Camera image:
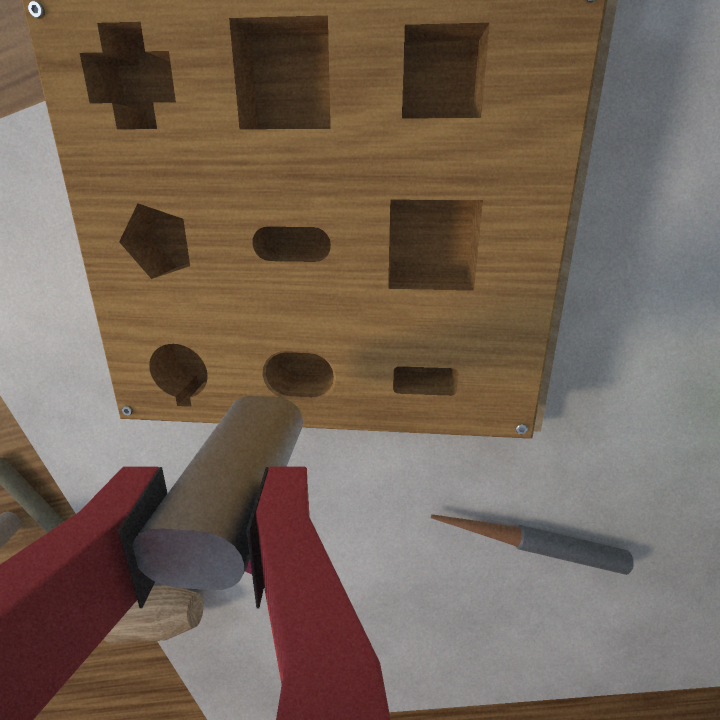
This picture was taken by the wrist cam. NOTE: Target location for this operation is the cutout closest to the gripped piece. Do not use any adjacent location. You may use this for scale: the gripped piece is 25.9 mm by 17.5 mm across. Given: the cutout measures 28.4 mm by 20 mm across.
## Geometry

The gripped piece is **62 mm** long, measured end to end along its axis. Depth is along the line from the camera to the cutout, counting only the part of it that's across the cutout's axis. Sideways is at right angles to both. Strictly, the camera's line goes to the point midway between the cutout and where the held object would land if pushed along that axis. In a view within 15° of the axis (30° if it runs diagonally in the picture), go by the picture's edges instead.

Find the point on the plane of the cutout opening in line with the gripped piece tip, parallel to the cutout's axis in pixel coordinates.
(288, 378)
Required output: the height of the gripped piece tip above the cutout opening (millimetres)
32.7
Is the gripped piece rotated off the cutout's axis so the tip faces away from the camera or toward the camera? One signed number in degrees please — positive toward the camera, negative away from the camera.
0.0
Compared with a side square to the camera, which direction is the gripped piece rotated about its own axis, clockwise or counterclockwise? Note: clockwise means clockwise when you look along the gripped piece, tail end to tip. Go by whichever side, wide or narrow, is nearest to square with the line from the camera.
counterclockwise
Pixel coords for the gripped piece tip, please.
(266, 418)
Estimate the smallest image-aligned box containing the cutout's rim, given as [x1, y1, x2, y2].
[265, 353, 333, 398]
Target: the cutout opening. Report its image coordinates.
(299, 376)
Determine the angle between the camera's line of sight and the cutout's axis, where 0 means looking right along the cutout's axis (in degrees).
28.2
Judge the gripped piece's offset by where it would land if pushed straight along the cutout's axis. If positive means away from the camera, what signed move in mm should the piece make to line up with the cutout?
-3.1 mm
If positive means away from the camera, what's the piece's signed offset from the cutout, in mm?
+3.1 mm
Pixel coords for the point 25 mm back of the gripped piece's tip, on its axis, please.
(242, 461)
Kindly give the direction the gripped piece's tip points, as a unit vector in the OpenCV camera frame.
[0.10, -0.39, 0.92]
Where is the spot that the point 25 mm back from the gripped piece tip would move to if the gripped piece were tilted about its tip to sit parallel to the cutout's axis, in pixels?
(242, 461)
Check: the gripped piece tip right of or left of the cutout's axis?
left
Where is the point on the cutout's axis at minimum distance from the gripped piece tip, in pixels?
(278, 416)
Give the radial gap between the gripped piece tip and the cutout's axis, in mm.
4.7
